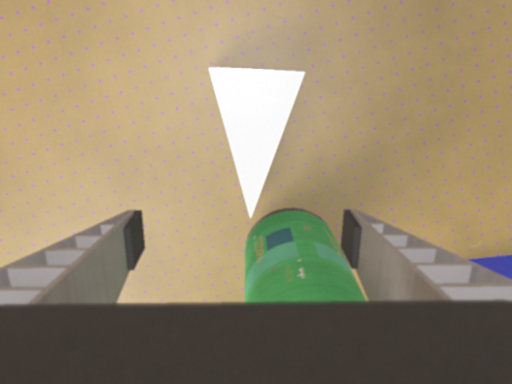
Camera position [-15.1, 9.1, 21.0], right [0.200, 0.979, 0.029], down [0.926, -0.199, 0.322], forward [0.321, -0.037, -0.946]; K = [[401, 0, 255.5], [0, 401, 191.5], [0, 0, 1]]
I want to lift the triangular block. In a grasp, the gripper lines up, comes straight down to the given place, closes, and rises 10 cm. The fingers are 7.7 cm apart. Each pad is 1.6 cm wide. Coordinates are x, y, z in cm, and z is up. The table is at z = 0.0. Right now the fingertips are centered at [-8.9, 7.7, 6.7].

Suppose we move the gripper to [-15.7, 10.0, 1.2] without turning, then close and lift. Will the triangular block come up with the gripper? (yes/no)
no
